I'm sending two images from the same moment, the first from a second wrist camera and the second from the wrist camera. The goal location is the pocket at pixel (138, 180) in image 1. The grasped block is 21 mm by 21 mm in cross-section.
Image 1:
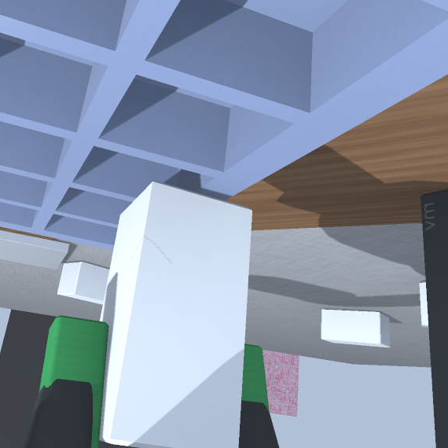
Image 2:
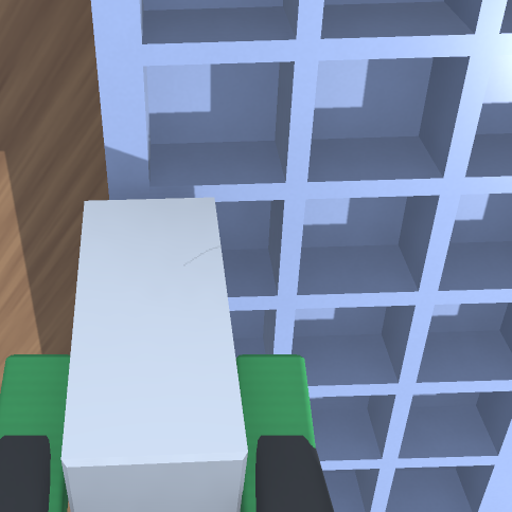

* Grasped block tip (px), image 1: (182, 210)
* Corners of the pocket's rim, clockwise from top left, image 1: (93, 145), (215, 177), (173, 206), (72, 182)
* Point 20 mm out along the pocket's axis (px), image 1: (120, 284)
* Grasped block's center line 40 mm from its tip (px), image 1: (154, 427)
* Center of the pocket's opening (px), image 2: (217, 252)
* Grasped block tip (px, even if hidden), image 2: (150, 241)
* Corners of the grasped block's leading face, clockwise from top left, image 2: (88, 200), (210, 197), (206, 277), (96, 281)
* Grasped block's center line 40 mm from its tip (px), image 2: (155, 480)
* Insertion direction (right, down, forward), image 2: [-0.02, -0.51, 0.86]
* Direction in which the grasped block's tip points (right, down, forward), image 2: [-0.04, -0.58, 0.81]
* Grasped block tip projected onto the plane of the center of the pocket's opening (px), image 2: (150, 232)
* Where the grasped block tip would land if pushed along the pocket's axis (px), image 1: (184, 200)
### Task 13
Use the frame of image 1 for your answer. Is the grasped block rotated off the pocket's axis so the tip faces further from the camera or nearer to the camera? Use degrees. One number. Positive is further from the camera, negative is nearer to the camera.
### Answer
5
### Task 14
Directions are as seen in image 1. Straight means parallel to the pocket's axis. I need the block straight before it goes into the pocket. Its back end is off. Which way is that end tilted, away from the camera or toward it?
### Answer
Toward the camera.
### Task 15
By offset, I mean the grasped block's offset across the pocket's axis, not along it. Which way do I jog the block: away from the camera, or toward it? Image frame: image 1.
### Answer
toward
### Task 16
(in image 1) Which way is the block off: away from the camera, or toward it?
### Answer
away
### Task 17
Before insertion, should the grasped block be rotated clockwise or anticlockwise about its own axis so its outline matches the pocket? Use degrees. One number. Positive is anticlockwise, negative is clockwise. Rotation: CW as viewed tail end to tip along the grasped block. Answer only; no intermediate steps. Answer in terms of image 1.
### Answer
1
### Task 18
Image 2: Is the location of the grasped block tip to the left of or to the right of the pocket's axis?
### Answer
Left
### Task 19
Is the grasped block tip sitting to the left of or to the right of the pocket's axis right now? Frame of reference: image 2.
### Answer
Left
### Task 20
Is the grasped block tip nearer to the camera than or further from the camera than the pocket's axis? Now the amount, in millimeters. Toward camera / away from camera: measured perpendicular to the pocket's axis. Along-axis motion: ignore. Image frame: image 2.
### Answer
Nearer, 5.1 mm
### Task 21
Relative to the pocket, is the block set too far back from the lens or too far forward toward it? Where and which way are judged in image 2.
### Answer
Too far forward toward the lens, 5.1 mm.
